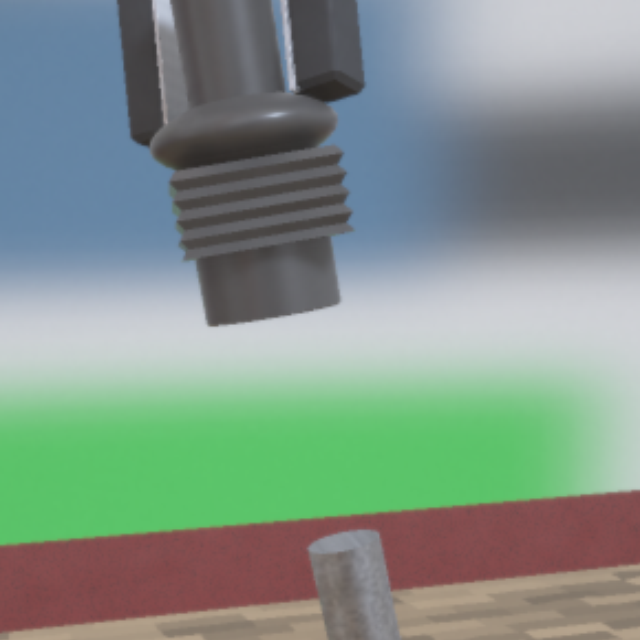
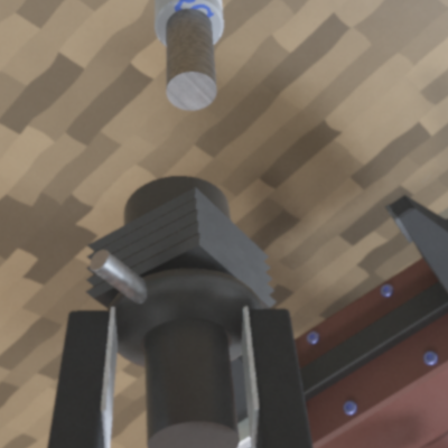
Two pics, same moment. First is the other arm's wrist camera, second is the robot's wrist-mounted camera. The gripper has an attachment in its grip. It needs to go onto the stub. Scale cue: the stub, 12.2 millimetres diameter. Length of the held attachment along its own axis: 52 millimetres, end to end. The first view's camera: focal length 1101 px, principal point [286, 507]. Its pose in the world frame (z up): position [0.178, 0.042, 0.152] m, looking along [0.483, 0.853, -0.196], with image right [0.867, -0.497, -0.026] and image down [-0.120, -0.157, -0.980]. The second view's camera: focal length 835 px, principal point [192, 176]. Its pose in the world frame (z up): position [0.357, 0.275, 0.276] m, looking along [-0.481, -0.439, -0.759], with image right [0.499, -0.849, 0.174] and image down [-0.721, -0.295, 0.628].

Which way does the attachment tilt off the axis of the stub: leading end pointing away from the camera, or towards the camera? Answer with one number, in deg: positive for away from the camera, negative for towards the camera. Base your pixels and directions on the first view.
+0.2
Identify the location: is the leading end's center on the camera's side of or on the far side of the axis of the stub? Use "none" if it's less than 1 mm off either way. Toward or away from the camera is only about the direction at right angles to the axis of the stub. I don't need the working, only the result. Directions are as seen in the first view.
Far side
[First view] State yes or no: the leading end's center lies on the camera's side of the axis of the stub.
No
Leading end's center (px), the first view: [274, 314]
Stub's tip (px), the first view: [343, 541]
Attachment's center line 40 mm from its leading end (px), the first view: [229, 53]
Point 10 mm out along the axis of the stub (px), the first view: [331, 484]
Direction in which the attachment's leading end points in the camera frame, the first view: [0.17, 0.96, 0.22]
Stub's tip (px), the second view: [191, 91]
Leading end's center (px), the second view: [176, 212]
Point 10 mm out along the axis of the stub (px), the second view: [192, 119]
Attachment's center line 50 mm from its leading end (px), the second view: [192, 433]
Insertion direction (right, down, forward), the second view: [-0.03, -0.72, 0.69]
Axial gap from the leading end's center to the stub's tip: 39 mm
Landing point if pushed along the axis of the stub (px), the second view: [174, 90]
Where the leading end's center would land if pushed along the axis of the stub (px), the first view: [323, 542]
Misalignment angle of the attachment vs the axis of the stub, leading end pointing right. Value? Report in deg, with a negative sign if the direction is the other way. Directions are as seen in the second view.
-2.3
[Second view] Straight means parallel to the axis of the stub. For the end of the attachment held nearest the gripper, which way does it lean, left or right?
right
